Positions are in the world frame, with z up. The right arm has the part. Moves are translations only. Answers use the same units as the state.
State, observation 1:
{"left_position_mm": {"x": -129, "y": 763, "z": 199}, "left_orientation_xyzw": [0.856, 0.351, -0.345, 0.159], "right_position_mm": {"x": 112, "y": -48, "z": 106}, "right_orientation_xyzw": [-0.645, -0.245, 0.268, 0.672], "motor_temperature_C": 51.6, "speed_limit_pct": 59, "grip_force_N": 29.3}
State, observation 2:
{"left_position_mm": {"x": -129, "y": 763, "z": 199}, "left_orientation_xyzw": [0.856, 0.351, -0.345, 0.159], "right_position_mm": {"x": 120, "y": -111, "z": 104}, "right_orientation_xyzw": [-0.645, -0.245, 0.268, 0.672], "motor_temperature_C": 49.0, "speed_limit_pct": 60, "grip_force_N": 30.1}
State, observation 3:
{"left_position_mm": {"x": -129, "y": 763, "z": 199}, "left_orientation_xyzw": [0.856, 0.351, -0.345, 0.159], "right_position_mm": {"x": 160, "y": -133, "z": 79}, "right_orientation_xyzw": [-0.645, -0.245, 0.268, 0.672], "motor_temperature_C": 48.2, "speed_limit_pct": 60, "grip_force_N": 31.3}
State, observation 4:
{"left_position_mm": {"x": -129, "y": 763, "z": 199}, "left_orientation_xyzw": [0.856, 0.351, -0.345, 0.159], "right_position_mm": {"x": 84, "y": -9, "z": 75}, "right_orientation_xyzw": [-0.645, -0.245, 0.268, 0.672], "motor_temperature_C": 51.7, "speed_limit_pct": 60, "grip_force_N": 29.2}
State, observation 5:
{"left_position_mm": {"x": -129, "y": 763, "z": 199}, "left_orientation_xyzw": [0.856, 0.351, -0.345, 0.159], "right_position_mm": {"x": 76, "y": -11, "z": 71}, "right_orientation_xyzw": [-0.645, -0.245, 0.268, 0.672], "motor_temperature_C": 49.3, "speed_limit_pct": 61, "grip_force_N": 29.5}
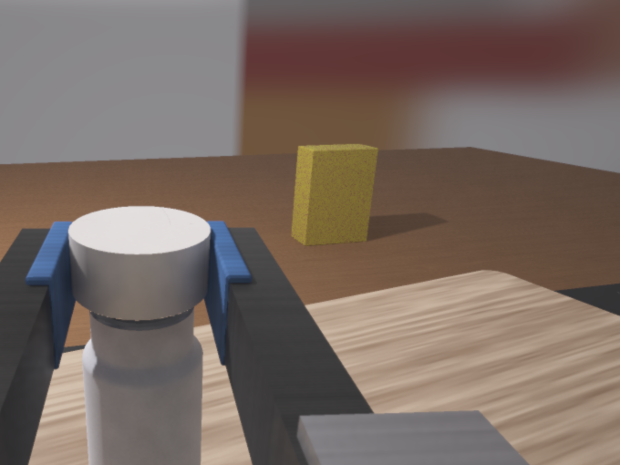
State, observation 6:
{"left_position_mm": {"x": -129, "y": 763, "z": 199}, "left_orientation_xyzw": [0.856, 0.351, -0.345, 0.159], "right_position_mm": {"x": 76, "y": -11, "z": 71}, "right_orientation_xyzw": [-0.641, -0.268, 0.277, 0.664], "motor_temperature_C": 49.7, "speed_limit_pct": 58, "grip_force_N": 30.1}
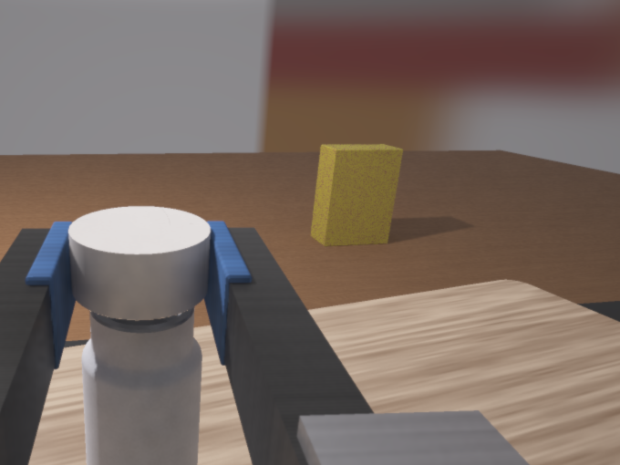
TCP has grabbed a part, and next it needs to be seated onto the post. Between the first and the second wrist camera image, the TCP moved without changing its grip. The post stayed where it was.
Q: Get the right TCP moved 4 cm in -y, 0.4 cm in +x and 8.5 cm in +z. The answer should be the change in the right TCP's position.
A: {"x": 4, "y": -40, "z": 85}

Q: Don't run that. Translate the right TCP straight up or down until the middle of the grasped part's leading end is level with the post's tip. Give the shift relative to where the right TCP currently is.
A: {"x": 0, "y": 0, "z": -8}

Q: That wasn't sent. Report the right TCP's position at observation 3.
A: {"x": 160, "y": -133, "z": 79}
